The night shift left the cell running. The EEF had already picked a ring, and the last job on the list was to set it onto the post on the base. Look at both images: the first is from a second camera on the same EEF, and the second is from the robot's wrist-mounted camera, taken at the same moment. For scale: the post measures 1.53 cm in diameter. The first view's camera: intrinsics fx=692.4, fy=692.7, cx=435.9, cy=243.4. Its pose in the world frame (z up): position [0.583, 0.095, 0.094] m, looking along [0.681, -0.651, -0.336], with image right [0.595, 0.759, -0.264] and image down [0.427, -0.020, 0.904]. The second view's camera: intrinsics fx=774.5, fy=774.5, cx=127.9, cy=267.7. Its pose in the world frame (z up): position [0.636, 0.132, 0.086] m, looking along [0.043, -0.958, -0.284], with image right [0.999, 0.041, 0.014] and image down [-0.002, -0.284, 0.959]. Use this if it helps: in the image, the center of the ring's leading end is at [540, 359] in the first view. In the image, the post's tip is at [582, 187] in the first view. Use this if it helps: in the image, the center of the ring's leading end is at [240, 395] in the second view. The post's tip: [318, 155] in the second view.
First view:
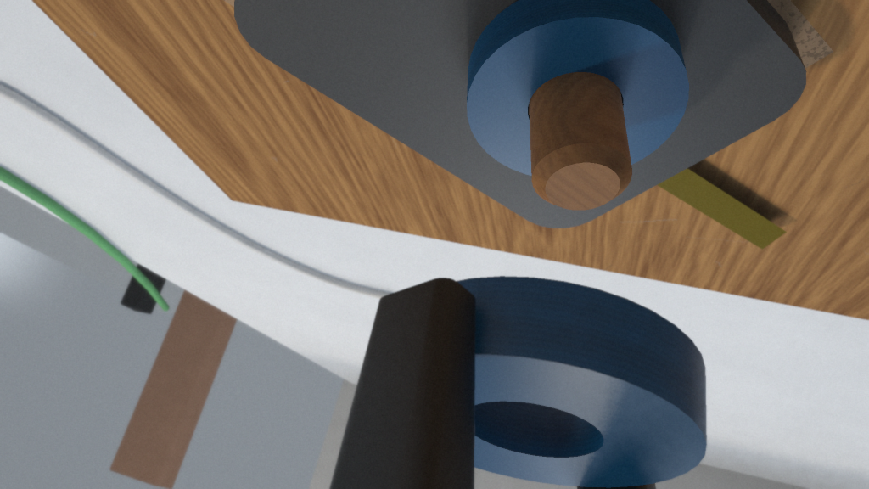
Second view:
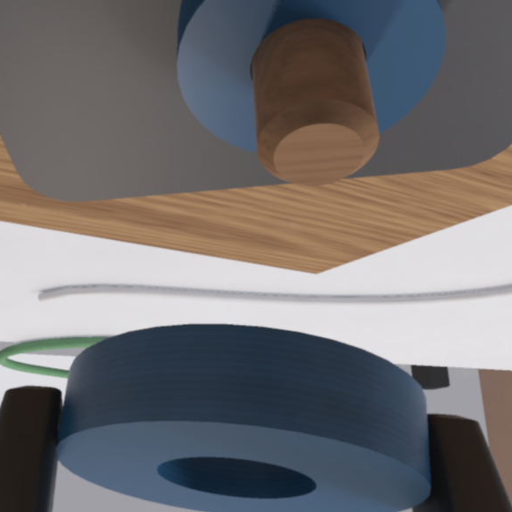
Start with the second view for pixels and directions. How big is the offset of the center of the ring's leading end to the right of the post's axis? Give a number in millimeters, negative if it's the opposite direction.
-11

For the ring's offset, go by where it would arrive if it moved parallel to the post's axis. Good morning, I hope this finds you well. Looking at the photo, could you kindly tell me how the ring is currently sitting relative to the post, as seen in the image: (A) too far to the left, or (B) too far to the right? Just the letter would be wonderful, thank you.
A

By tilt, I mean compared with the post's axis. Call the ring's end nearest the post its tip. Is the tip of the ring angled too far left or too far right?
Too far right

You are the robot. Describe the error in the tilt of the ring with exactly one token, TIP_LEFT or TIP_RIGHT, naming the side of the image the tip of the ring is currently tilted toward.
TIP_RIGHT

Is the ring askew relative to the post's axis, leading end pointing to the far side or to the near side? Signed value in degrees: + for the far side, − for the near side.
-6.4

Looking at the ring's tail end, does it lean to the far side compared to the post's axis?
Yes
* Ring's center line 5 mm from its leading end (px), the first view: [535, 399]
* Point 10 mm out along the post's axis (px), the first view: [587, 240]
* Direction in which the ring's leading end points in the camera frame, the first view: [0.20, -0.81, 0.55]
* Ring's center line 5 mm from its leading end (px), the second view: [237, 442]
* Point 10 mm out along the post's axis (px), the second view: [326, 217]
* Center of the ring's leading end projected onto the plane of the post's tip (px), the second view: [232, 165]
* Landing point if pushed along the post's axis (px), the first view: [532, 154]

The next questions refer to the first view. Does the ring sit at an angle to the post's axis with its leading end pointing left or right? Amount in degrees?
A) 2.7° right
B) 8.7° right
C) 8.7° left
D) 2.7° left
B

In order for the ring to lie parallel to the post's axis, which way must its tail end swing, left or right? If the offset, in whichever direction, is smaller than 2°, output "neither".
Right
